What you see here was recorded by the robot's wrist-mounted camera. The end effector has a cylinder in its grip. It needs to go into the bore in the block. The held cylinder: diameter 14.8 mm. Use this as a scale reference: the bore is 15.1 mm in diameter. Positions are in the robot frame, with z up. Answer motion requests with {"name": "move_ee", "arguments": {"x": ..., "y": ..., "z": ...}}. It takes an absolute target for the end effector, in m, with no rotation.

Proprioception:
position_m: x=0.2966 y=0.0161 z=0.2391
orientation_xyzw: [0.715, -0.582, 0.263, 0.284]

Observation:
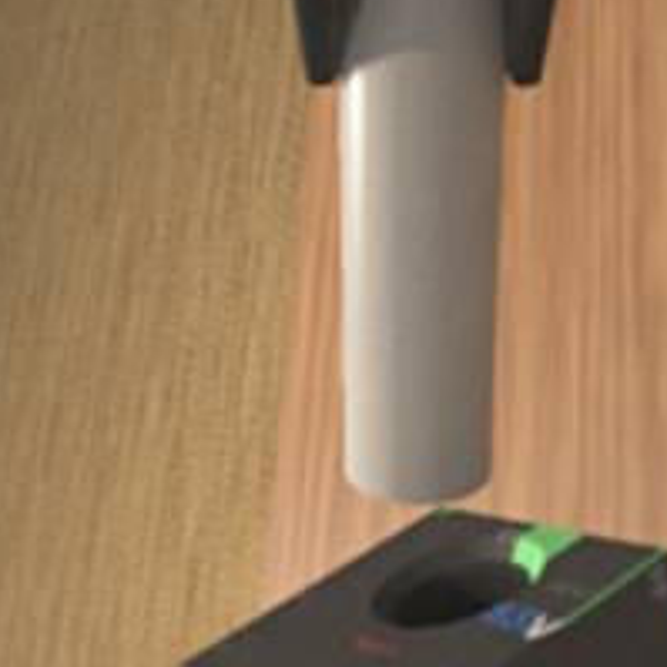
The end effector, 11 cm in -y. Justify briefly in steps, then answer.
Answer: Now at x=0.2966 y=0.0161 z=0.2391
Move by x=0.0000 y=-0.1100 z=0.0000
x: 0.2966 + 0.0000 = 0.2966
y: 0.0161 - 0.1100 = -0.0939
z: 0.2391 + 0.0000 = 0.2391
Answer: {"name": "move_ee", "arguments": {"x": 0.2966, "y": -0.0939, "z": 0.2391}}
